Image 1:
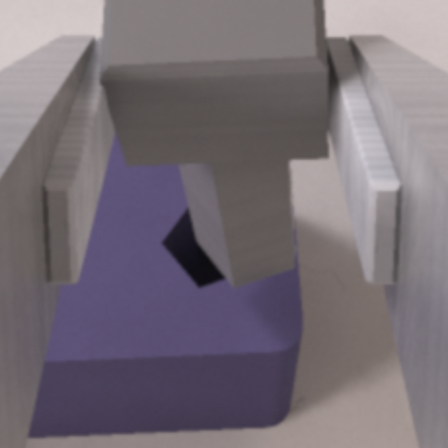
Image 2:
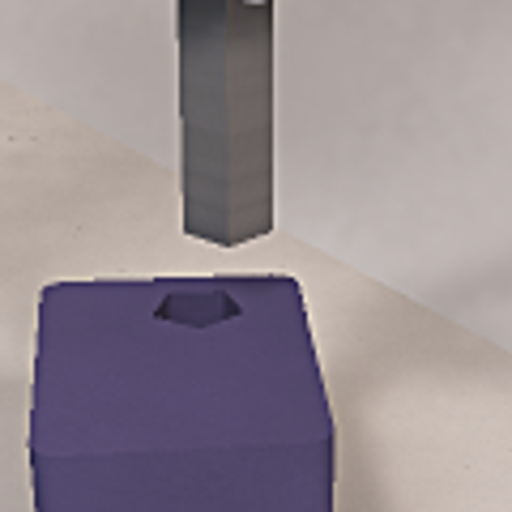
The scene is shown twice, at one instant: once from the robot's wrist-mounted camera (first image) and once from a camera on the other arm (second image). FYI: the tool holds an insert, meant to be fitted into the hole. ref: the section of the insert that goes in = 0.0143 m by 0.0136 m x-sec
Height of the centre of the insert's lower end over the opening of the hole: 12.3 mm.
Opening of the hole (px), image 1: (213, 241)
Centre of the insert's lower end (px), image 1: (250, 239)
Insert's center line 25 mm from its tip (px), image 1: (238, 156)
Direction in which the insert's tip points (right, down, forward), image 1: [0.08, 0.52, 0.85]
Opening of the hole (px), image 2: (197, 308)
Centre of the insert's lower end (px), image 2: (227, 226)
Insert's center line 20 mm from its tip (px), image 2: (226, 111)
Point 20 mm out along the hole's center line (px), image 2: (193, 193)
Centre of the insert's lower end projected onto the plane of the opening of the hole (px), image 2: (229, 294)
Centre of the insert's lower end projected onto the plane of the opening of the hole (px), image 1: (248, 274)
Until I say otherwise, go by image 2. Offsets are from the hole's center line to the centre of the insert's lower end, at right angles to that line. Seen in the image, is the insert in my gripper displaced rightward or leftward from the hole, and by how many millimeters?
Rightward, 5 mm
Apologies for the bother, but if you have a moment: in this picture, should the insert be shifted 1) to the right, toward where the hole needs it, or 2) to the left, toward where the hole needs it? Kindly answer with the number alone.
2
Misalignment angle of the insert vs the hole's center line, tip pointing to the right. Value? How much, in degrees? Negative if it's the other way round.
-1
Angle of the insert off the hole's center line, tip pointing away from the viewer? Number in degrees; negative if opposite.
5
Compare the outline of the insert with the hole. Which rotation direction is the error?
Clockwise
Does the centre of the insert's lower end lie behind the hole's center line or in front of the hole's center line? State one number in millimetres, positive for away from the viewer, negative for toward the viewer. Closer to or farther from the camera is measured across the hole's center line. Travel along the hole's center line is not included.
5
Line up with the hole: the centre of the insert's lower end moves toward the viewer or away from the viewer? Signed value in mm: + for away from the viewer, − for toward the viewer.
-5
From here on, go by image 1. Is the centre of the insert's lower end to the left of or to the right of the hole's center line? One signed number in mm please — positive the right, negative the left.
5
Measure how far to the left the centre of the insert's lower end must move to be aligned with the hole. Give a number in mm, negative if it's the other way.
5
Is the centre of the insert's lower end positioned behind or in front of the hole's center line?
In front
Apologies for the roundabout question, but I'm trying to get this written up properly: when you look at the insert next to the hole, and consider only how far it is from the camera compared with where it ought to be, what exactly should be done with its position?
Move it farther from the camera
